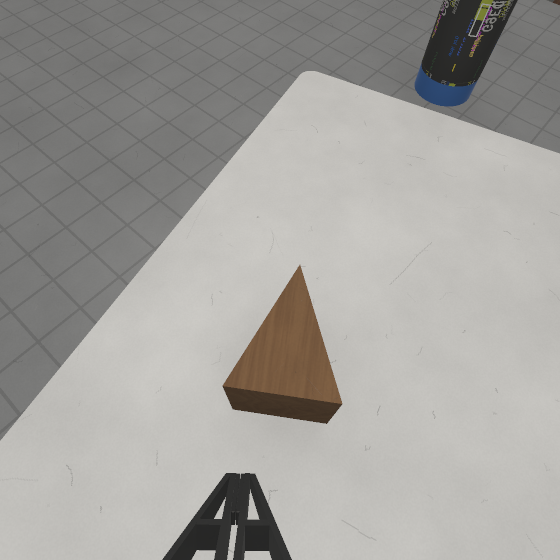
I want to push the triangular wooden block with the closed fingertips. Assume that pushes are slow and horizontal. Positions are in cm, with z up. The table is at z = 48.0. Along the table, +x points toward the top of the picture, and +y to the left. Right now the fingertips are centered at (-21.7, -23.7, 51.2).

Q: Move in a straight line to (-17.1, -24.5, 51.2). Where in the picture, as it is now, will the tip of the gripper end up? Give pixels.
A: (266, 343)

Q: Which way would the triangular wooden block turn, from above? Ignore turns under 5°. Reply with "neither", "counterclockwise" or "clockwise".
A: clockwise
